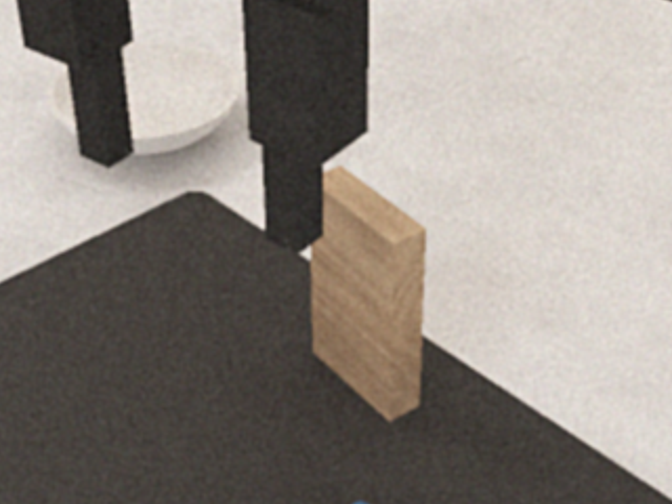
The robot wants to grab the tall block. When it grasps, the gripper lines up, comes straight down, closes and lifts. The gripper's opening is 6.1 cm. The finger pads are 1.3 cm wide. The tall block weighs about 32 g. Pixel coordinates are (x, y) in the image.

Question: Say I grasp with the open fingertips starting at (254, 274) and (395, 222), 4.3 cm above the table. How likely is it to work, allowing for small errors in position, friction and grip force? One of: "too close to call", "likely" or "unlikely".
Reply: likely
